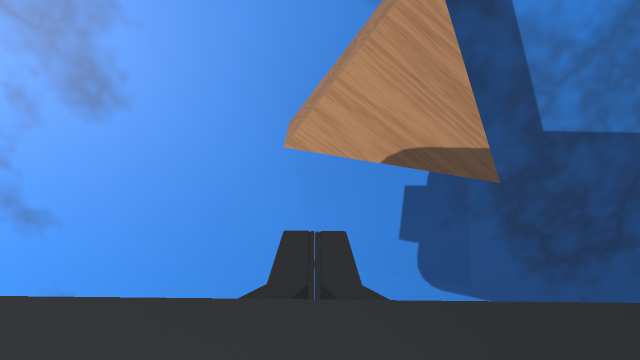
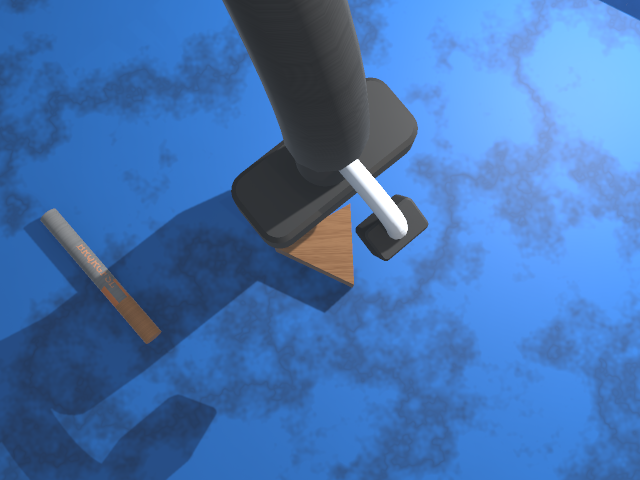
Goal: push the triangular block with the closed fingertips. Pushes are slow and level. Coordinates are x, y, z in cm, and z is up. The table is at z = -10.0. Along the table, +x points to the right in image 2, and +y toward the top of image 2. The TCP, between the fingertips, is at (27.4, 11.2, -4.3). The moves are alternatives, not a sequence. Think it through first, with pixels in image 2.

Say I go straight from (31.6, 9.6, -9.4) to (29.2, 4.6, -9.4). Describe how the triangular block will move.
Center of mass: (326, 247)
Path: (372, 214) to (345, 272)
Looking along the push, its line passes 2.3 cm left of the center of mass.
Pushing on the left turns it clockwise.
Answer: It slides, and turns clockwise by about 20° (seen from above).

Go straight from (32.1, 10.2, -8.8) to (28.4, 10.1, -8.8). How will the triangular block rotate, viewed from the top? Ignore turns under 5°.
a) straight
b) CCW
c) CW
Center of mass: (326, 247)
Path: (379, 206) to (336, 207)
Looking along the push, its line passes 3.4 cm right of the center of mass.
Pushing on the right turns it counterclockwise.
Answer: b

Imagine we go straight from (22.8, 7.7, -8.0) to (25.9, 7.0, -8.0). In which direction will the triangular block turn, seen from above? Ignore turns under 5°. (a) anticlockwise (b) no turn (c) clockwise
Center of mass: (326, 247)
Path: (269, 233) to (306, 242)
Looking along the push, its line passes 0.1 cm right of the center of mass.
The fingertip meets that side 47° from head-on, so it slides along it, and the force ends up right of the center of mass.
That turns it counterclockwise.
Answer: a
